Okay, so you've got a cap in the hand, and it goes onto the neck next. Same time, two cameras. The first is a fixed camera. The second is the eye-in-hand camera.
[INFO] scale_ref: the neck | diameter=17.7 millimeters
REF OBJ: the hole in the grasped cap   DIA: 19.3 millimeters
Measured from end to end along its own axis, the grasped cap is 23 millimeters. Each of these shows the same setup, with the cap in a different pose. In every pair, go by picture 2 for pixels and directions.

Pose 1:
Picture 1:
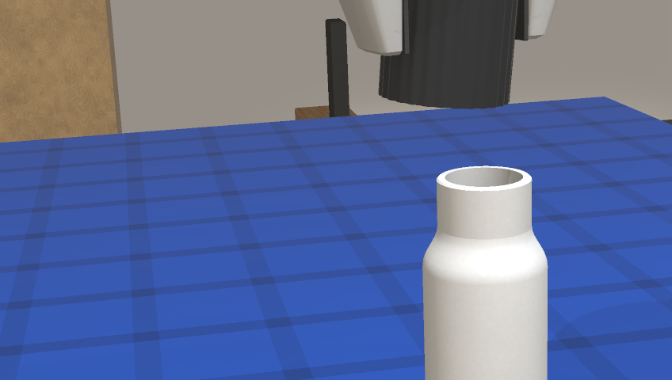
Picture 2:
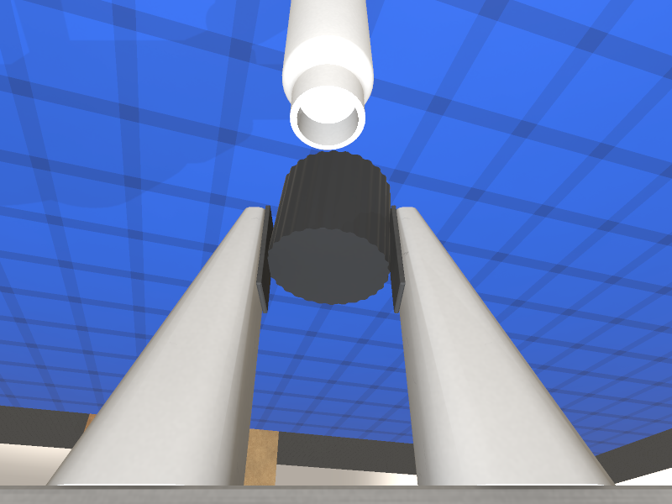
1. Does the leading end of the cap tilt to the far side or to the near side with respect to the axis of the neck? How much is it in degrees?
far side, 2°
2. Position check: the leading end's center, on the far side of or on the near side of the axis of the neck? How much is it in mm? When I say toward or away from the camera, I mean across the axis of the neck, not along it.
far side, 10 mm
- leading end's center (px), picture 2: [336, 193]

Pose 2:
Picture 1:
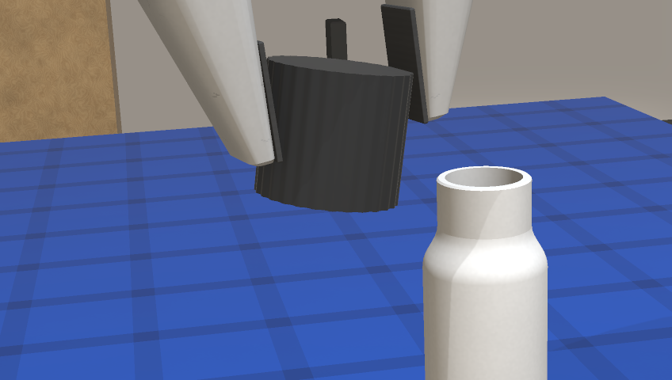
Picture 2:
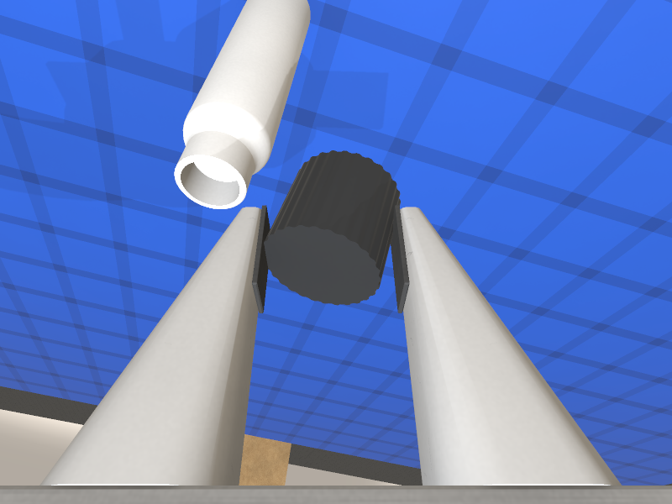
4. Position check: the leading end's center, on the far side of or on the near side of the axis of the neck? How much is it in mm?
near side, 11 mm
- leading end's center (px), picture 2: [347, 194]

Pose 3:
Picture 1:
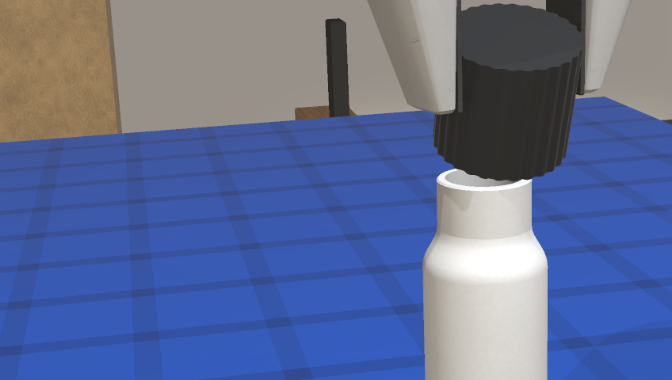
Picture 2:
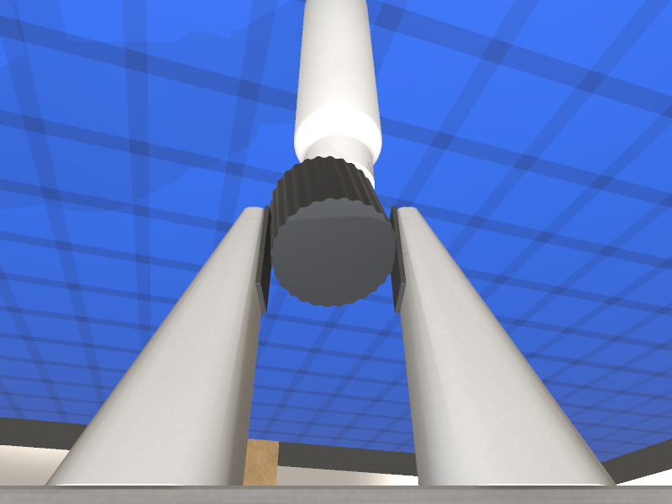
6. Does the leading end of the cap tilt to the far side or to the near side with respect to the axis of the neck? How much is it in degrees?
far side, 20°
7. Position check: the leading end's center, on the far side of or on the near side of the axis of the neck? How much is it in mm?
0 mm
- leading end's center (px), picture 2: [323, 206]
